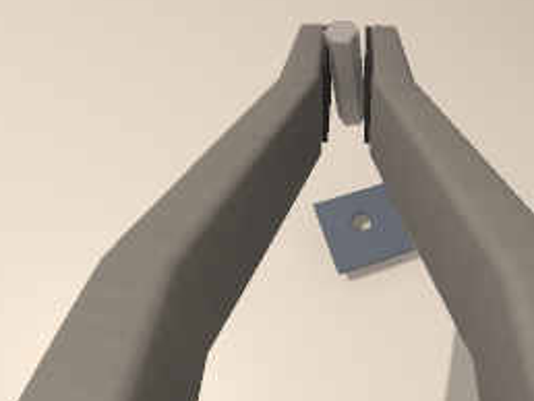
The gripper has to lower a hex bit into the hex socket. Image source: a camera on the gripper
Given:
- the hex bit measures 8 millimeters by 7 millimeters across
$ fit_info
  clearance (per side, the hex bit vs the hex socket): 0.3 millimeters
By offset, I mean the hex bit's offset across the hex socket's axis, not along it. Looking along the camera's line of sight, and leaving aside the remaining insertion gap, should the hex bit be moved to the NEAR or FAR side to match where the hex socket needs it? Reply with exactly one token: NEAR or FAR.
FAR
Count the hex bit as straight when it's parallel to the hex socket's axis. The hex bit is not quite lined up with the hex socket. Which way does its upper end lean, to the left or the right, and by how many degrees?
To the left, 5°
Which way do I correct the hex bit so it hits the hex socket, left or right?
right
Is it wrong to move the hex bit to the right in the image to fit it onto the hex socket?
No
